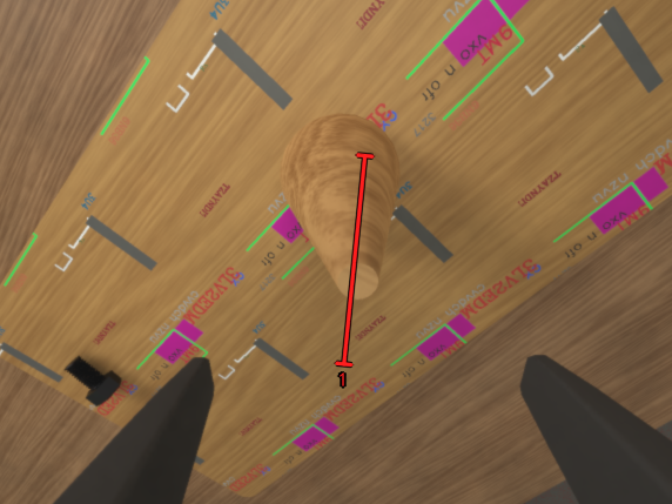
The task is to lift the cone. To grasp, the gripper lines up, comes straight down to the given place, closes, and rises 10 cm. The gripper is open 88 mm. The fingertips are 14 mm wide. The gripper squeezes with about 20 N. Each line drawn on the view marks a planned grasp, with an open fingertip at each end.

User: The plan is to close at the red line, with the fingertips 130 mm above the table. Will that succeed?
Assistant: Yes.
